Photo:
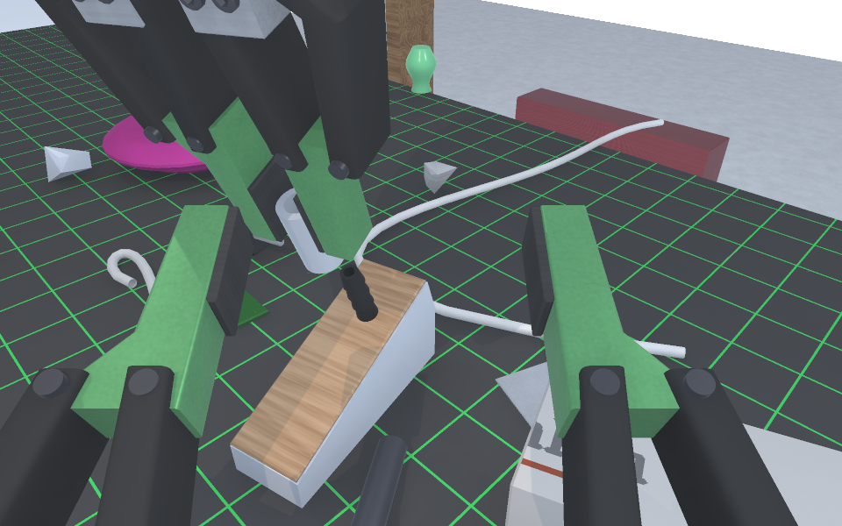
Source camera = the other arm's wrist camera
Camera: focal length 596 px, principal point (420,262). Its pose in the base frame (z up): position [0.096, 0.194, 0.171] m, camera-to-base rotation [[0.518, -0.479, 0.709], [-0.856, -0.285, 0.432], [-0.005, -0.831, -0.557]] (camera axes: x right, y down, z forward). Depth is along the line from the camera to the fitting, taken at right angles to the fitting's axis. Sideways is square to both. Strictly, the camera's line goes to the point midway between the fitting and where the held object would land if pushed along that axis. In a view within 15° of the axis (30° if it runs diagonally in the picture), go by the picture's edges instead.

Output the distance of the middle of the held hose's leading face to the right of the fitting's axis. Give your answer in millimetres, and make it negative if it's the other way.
-5.0
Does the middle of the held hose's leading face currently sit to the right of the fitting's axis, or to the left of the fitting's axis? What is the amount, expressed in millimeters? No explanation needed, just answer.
left, 5.0 mm
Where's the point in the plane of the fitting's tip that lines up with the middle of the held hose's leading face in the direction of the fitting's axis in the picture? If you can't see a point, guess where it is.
(335,279)
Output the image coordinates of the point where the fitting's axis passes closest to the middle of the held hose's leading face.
(338,249)
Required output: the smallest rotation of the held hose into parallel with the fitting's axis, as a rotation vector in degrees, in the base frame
[0, 0, 0]
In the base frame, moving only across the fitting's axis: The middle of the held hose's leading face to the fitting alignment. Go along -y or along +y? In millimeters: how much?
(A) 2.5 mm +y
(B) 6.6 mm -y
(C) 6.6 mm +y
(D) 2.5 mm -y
D
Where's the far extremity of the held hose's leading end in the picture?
(318,243)
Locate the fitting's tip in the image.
(348,271)
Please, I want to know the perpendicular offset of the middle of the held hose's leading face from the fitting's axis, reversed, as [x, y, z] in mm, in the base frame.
[4.1, -2.5, 1.5]
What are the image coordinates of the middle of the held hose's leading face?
(324,257)
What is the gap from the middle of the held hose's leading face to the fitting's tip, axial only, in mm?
11.7 mm
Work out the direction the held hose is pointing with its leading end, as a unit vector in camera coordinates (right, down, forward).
[0.18, 0.62, 0.77]
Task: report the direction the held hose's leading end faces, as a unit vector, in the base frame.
[0.34, 0.00, -0.94]
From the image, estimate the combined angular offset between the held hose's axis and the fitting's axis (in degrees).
0°
